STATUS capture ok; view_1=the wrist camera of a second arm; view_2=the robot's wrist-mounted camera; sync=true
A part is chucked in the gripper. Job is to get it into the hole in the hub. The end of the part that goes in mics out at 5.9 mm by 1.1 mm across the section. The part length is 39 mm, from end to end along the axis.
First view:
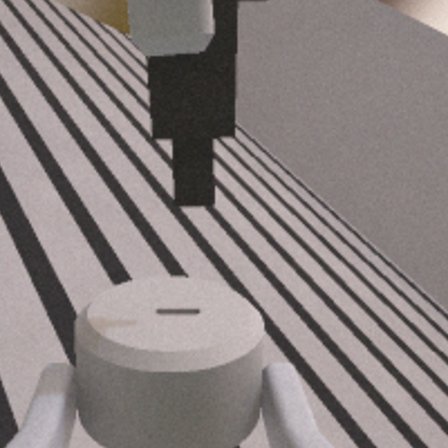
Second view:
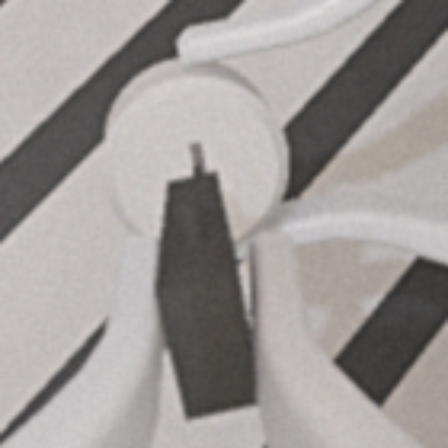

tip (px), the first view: (194, 206)
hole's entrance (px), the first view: (177, 310)
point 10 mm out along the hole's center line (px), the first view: (177, 248)
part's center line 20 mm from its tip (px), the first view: (190, 66)
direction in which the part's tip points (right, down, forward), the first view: [0.03, 0.98, 0.20]
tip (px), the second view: (200, 186)
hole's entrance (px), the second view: (199, 163)
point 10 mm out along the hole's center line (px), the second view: (204, 185)
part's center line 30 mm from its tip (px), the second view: (206, 300)
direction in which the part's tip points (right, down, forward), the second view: [-0.04, -0.19, 0.98]
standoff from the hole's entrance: 16.4 mm
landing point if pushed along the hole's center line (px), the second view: (192, 149)
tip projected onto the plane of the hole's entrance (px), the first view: (193, 309)
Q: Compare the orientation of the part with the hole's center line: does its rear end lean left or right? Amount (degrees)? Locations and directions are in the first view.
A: left, 2°
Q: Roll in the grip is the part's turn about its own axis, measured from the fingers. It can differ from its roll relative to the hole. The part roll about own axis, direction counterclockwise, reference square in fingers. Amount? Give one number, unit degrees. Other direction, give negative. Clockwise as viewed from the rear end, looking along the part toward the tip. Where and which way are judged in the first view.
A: +12
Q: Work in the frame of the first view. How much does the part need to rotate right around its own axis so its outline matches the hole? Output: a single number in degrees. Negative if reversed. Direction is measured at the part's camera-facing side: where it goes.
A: -1
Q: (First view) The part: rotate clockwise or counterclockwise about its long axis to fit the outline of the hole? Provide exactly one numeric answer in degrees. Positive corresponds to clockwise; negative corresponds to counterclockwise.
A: +1
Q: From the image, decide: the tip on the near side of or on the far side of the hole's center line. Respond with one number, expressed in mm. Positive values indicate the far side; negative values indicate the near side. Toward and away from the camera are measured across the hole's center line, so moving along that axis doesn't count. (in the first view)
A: +0.6
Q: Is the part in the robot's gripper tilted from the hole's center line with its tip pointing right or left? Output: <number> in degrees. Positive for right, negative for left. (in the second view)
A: +3
